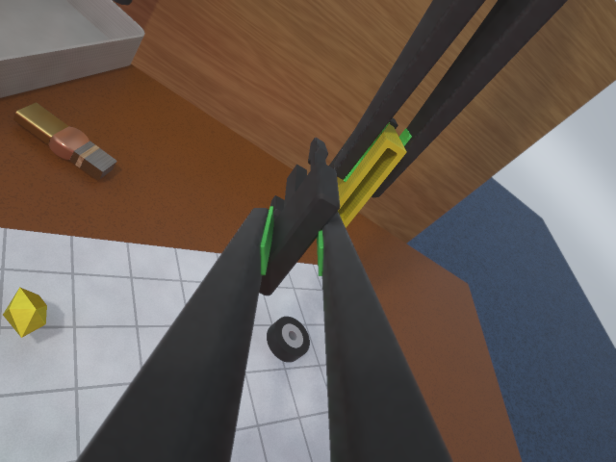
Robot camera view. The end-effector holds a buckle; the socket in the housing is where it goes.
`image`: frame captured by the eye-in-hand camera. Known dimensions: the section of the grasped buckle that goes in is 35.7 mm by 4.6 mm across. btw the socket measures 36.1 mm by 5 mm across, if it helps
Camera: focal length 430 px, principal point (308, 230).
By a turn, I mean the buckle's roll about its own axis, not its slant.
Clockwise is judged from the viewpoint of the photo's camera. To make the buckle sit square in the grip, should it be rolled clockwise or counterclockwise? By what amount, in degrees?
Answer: 32 degrees counterclockwise

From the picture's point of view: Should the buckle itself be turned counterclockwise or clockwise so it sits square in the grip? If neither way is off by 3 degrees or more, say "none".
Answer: counterclockwise

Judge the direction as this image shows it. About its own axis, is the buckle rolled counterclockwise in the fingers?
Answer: no

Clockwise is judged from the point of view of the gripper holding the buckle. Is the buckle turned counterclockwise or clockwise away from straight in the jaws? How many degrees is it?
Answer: 32 degrees clockwise

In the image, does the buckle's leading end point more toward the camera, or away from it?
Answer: away
